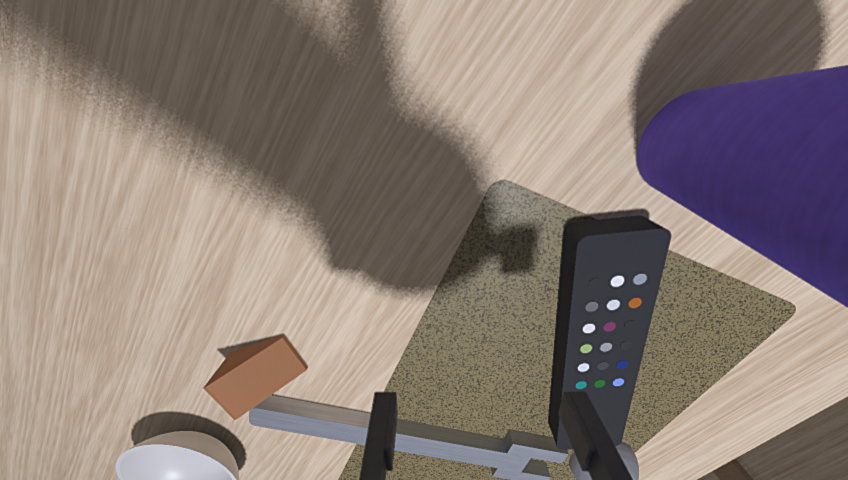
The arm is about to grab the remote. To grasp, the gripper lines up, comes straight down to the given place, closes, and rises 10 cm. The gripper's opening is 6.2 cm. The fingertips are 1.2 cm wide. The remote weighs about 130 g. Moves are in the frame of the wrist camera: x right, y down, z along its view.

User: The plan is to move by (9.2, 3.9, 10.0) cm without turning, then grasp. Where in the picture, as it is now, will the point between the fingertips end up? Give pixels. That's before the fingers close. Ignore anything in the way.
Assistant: (584, 383)

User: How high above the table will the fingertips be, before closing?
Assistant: 1.0 cm

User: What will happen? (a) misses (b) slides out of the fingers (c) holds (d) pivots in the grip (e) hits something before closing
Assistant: c

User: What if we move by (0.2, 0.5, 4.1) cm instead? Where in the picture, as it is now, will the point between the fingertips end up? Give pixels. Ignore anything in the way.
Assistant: (468, 370)

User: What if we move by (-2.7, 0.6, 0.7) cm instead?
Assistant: (409, 406)

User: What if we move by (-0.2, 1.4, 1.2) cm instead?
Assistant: (468, 421)

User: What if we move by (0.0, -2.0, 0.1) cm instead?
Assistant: (478, 350)
